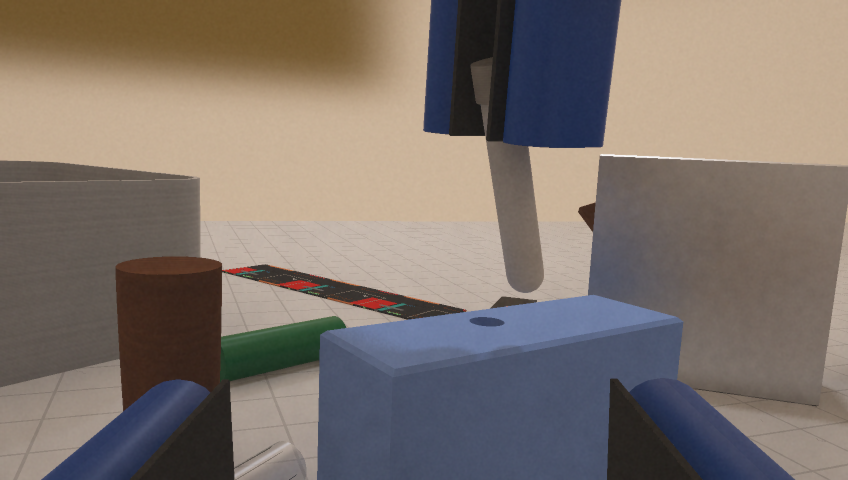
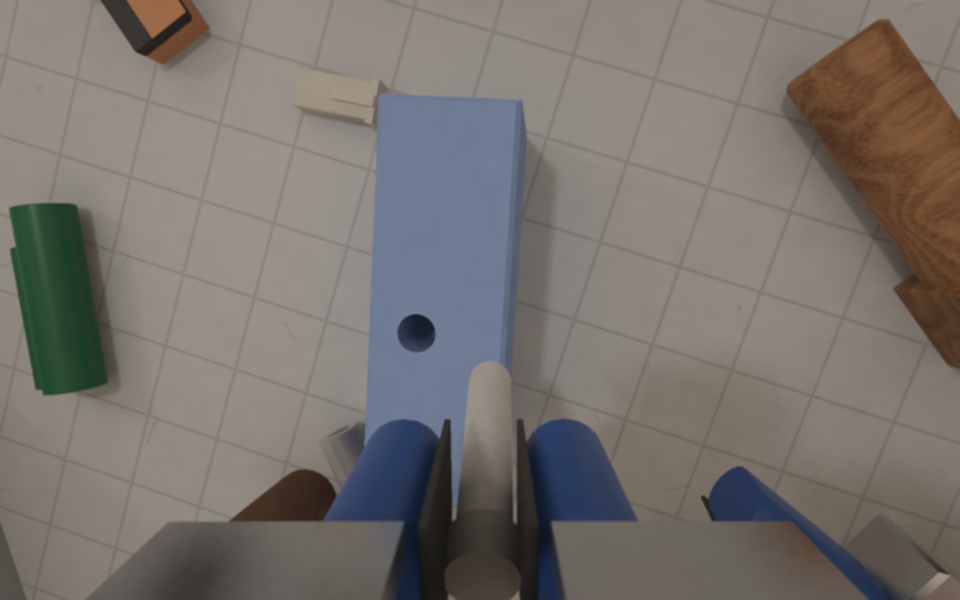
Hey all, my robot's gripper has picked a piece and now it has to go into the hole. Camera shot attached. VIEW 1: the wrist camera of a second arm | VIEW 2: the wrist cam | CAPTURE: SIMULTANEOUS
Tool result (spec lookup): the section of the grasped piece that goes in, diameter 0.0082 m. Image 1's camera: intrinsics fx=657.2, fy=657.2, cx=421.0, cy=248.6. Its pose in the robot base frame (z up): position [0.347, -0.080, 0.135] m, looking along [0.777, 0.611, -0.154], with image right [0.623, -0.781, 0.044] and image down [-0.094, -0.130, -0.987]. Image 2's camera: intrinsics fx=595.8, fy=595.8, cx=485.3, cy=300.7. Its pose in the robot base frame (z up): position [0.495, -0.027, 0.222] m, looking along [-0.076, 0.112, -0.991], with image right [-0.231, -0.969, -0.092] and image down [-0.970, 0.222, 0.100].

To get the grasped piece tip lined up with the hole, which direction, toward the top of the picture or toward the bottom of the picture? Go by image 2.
Up
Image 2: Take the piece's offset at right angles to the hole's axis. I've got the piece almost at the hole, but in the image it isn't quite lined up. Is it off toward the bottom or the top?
bottom
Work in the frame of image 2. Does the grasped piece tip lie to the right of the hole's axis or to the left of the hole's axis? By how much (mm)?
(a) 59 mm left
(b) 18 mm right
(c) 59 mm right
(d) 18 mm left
b
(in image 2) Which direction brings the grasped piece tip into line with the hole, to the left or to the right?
Left
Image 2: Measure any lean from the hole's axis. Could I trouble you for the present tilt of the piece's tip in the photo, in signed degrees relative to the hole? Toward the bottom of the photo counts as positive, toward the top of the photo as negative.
-19.3°
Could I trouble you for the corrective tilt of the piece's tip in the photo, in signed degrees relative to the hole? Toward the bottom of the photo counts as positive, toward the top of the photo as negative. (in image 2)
+19.3°
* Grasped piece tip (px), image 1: (527, 290)
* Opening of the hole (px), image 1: (486, 321)
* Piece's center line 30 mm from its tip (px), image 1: (509, 159)
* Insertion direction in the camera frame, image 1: [-0.04, 0.99, 0.15]
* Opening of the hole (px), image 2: (416, 333)
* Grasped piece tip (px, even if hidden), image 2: (490, 371)
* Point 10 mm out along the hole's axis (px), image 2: (406, 340)
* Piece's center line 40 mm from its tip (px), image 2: (484, 521)
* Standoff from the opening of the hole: 12 mm
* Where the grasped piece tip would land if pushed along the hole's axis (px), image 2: (495, 359)
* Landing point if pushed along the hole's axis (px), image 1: (523, 343)
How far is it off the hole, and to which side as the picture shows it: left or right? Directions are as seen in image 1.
9 mm to the right
